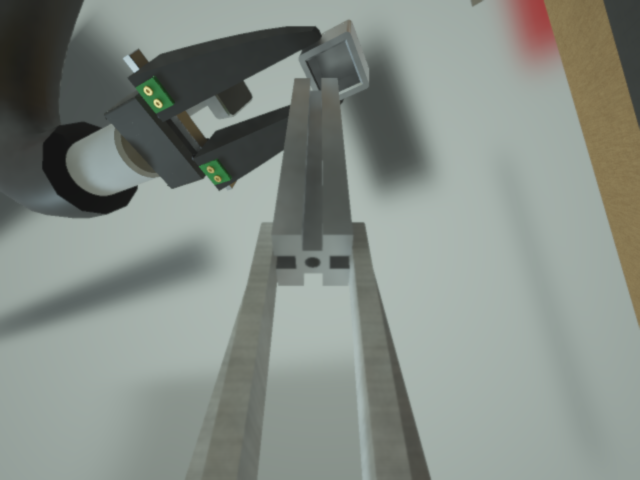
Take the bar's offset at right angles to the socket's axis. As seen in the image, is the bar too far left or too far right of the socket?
Too far left
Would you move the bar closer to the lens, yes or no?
Yes
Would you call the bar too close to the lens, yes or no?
No
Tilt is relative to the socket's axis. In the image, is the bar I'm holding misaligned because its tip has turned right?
No
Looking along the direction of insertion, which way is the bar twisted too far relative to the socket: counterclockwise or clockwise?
clockwise
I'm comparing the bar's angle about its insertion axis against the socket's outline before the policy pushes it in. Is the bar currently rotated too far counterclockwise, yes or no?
No.
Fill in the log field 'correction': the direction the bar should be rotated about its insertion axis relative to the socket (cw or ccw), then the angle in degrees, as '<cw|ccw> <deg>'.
ccw 26
